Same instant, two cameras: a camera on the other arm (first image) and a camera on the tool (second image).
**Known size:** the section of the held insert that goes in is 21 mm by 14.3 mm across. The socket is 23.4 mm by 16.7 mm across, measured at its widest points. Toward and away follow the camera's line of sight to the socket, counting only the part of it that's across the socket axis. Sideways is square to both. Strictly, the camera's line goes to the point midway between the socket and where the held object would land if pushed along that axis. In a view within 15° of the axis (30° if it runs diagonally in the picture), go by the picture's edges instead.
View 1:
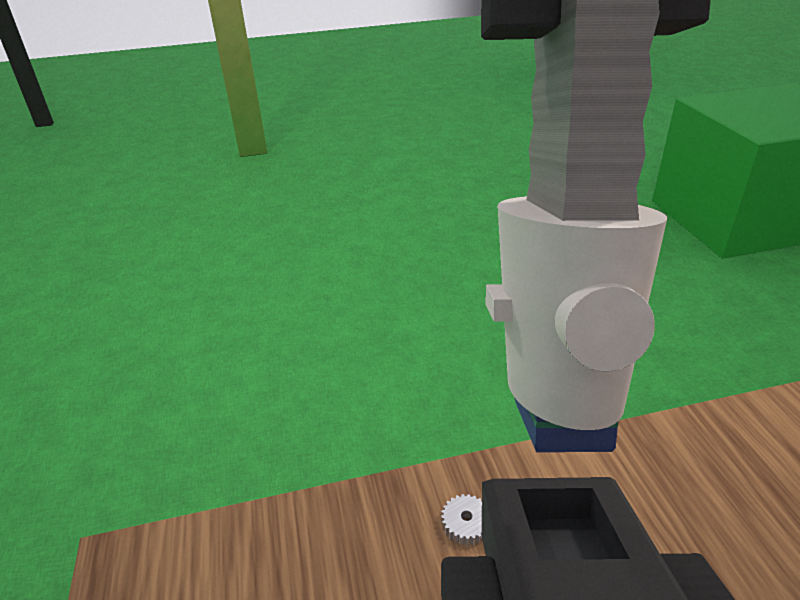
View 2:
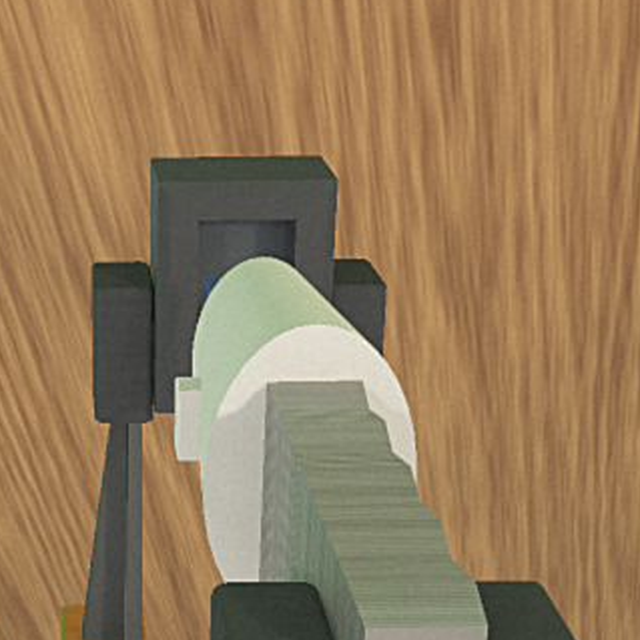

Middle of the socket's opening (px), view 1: (568, 520)
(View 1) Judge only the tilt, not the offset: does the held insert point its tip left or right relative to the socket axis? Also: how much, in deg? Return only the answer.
1° left
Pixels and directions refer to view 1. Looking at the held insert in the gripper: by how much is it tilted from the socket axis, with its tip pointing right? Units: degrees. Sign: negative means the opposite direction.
-1
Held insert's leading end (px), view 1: (560, 426)
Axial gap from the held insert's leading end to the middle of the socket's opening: 21.2 mm
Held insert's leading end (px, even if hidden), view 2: (249, 337)
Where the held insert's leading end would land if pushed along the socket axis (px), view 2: (229, 283)
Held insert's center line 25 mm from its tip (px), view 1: (568, 302)
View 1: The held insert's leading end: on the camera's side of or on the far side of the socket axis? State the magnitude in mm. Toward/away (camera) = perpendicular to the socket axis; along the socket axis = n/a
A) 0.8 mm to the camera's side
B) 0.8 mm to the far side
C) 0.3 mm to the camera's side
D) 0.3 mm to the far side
A
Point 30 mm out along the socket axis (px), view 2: (277, 362)
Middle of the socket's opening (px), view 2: (245, 282)
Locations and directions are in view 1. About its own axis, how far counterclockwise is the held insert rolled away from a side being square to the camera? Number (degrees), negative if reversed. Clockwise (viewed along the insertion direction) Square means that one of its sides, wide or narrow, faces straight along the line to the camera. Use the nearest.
16
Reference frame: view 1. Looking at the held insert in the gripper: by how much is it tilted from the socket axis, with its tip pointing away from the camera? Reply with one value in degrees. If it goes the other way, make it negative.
0
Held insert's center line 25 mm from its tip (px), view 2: (281, 416)
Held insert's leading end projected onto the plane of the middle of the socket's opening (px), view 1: (555, 521)
